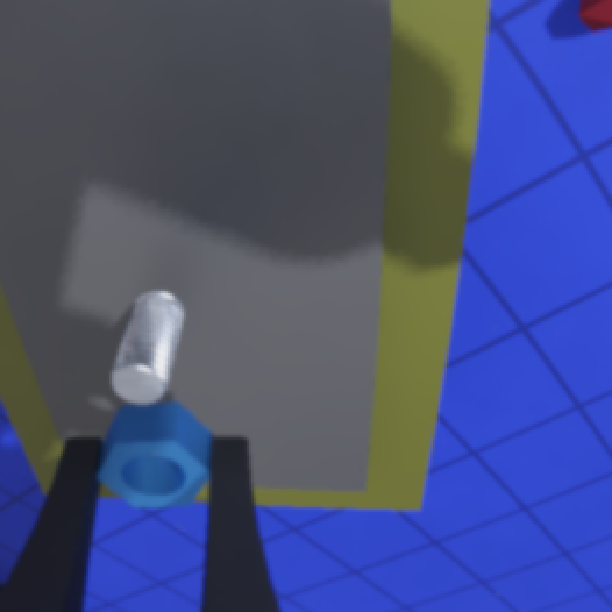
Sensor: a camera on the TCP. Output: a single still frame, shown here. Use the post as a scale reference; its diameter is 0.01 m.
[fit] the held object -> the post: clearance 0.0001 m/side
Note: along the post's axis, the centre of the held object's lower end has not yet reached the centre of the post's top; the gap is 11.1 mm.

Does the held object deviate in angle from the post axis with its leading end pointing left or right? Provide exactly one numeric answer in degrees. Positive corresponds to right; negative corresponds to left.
-4.5
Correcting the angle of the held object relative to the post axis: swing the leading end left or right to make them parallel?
right
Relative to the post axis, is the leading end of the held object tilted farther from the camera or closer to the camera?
farther
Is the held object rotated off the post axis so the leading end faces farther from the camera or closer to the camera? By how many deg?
farther, 3.2 degrees
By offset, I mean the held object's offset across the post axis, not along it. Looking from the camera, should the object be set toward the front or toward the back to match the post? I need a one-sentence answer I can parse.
It should be set toward the back.
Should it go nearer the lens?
No
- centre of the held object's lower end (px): (158, 436)
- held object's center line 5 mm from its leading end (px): (155, 459)
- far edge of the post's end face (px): (133, 403)
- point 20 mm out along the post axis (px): (112, 476)
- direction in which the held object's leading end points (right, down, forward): [0.00, -0.77, 0.64]
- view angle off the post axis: 47.8 degrees
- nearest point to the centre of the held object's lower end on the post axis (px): (124, 434)
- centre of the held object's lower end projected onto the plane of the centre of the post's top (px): (169, 387)
